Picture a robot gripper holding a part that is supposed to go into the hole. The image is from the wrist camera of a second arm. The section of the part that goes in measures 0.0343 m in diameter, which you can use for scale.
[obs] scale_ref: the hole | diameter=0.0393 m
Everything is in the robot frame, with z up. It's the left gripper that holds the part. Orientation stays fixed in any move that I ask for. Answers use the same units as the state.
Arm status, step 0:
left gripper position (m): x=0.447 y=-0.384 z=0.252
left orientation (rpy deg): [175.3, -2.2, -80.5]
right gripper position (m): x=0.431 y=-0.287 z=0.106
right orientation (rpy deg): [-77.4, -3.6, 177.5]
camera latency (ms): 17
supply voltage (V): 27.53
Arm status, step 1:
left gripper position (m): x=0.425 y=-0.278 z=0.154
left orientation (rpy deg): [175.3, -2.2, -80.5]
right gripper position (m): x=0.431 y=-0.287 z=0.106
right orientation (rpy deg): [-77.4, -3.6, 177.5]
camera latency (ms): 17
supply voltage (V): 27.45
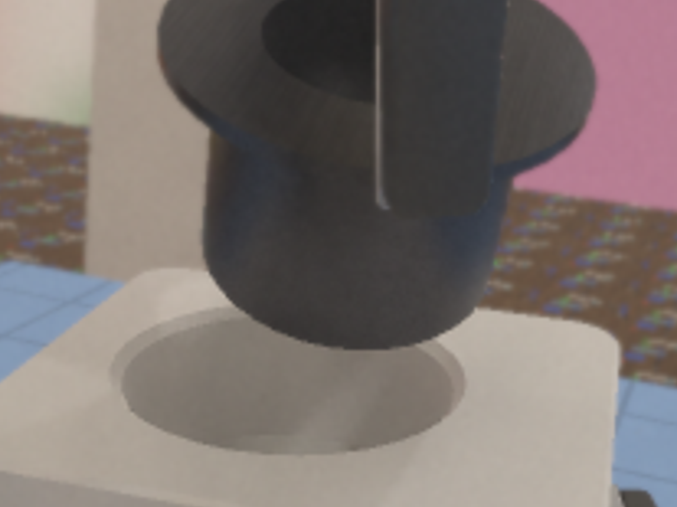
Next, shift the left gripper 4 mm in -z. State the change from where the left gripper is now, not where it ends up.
x=0.000 y=0.000 z=-0.004
